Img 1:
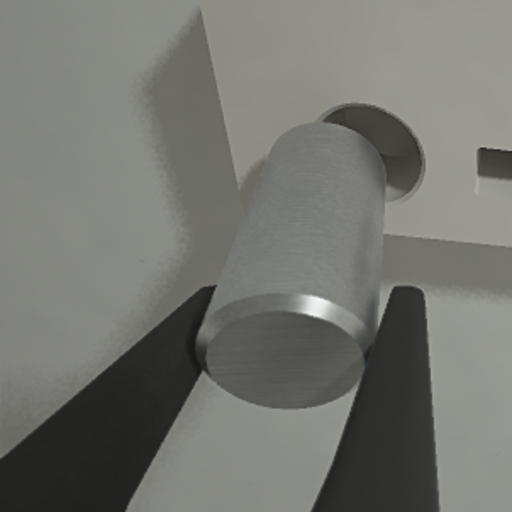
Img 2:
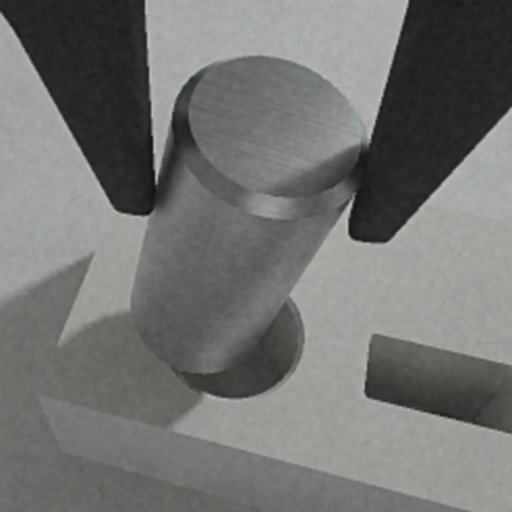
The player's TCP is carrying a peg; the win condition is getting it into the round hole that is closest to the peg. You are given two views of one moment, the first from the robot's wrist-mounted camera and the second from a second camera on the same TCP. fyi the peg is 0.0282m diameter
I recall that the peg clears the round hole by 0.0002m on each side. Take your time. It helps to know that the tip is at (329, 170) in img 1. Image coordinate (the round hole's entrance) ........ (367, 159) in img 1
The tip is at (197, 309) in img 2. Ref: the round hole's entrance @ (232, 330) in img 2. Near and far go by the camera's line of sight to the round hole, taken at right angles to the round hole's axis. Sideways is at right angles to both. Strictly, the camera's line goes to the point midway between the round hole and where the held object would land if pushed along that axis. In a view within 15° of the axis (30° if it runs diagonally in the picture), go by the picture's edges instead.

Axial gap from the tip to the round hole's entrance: 7 mm
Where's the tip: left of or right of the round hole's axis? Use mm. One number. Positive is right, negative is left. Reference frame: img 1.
-6
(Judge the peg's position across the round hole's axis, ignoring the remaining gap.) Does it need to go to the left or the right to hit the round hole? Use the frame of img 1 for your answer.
right
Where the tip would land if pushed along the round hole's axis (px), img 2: (197, 324)
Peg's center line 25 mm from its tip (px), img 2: (220, 254)
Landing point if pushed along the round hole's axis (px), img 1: (337, 157)
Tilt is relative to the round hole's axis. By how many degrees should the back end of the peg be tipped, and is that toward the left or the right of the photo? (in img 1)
9.8°, toward the left.
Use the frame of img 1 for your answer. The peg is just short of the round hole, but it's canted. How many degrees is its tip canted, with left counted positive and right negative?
+9.8°
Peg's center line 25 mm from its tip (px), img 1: (317, 227)
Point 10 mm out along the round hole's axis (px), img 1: (357, 177)
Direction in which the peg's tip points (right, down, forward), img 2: [-0.17, 0.58, 0.79]
